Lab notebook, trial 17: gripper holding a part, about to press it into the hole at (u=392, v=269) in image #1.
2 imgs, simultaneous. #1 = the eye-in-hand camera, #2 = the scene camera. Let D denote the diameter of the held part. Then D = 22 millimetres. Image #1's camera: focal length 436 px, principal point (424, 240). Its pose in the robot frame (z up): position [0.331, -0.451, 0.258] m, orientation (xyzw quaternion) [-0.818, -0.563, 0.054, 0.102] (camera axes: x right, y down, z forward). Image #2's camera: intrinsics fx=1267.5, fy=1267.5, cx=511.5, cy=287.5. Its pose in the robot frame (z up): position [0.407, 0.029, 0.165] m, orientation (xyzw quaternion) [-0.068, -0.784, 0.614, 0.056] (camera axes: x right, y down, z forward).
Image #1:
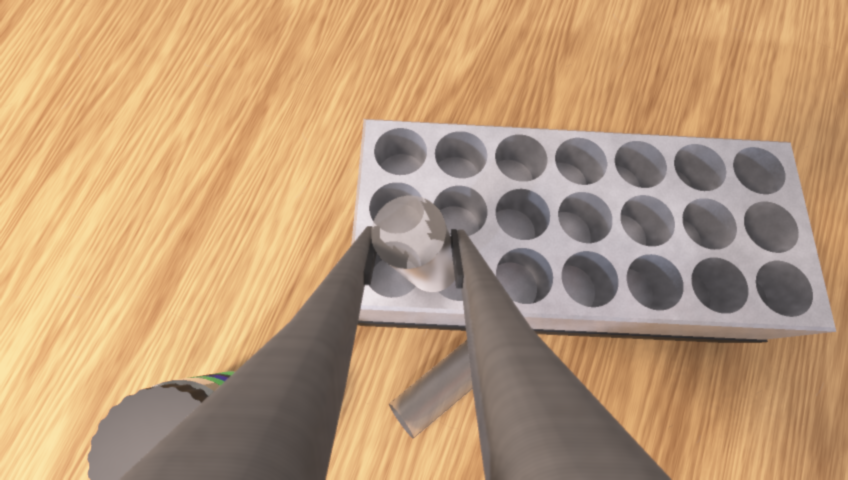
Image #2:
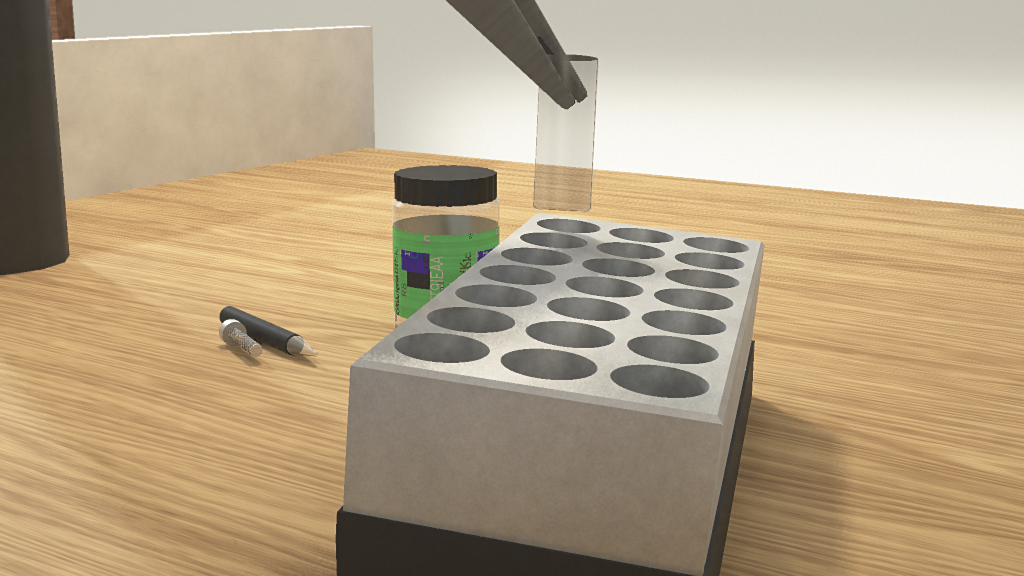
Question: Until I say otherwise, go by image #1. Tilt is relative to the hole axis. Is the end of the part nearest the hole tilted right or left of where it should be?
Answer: right
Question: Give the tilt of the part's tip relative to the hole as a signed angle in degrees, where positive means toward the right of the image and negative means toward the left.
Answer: +10°
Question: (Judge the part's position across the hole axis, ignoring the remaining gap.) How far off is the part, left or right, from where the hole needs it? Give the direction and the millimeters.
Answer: 17 mm right
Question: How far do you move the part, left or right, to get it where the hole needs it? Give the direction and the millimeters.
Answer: 17 mm left
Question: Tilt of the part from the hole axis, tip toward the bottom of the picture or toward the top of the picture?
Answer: Up
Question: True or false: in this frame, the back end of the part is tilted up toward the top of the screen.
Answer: False
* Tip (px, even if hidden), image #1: (433, 265)
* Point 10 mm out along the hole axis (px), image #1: (391, 263)
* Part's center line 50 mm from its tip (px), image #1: (412, 237)
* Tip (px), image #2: (562, 210)
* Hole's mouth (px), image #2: (568, 225)
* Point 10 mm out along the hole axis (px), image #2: (571, 200)
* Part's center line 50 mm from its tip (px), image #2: (568, 76)
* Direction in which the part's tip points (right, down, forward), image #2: [-0.04, 1.00, 0.07]
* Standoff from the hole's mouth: 9 mm
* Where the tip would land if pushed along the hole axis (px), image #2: (559, 234)
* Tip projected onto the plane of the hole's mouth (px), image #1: (432, 271)
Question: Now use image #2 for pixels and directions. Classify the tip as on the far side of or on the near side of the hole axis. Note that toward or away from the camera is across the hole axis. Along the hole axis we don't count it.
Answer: Near side
